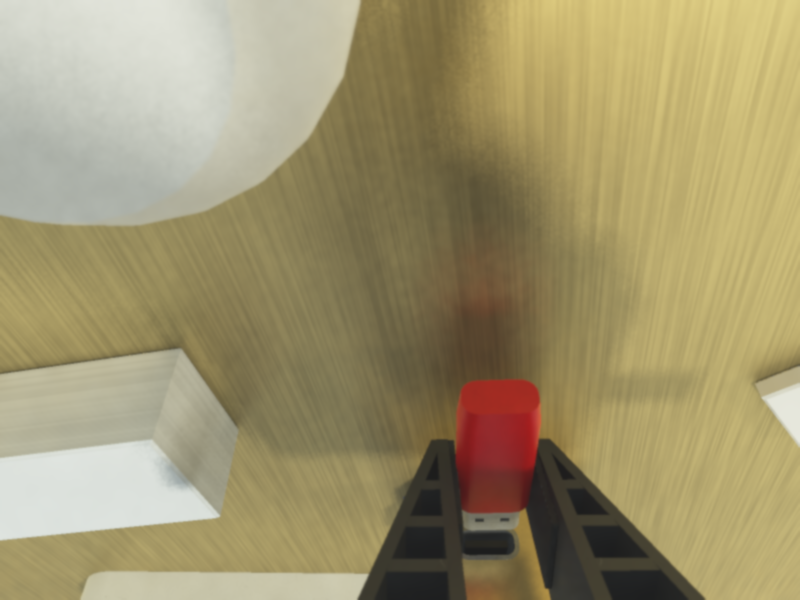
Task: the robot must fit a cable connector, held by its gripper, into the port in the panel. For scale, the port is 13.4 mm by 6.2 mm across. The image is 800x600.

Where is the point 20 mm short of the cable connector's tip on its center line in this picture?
(493, 471)

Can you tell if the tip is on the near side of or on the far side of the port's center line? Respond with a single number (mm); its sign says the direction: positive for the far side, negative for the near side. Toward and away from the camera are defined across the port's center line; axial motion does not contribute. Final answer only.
1.2

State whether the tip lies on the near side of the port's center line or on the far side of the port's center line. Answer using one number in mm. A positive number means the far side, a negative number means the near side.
1.2

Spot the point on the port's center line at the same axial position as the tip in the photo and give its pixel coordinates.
(490, 523)

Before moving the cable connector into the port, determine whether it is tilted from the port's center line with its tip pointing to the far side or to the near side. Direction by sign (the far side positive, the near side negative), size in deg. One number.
-2

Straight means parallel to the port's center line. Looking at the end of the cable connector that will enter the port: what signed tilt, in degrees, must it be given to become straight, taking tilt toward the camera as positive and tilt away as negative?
-2°

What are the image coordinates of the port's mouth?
(486, 542)

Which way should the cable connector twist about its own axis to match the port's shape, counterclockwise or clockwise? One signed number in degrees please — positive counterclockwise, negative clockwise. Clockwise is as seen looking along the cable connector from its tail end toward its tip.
0

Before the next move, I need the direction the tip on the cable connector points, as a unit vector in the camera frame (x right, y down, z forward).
[0.05, 0.73, 0.68]

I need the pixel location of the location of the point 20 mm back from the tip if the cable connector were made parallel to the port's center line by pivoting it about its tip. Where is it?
(498, 475)

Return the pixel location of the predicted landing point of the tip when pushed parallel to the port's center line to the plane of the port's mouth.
(486, 537)

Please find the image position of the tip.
(490, 519)

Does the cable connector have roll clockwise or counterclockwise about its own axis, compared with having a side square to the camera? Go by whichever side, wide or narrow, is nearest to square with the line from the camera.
Counterclockwise

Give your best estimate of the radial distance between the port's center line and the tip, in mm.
1.2

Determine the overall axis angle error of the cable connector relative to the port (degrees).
4
